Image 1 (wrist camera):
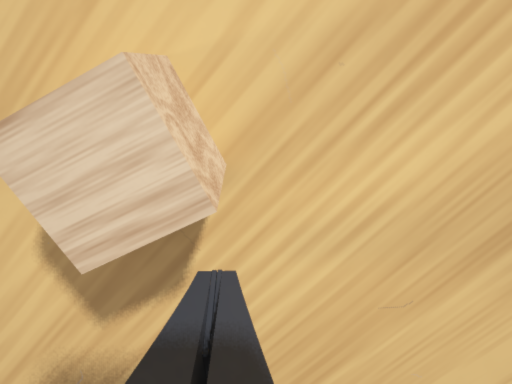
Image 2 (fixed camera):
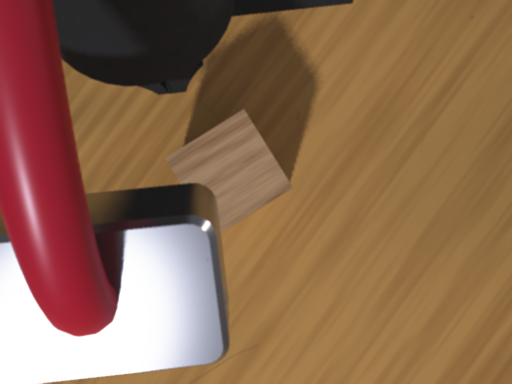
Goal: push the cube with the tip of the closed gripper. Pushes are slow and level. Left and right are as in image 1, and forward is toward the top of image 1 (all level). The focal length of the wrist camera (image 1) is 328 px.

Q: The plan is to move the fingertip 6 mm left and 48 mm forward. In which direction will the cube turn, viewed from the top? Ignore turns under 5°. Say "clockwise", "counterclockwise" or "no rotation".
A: counterclockwise

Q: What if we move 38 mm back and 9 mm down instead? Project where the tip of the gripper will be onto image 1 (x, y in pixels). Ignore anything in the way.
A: (224, 350)

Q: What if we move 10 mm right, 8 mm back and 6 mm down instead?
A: (250, 292)
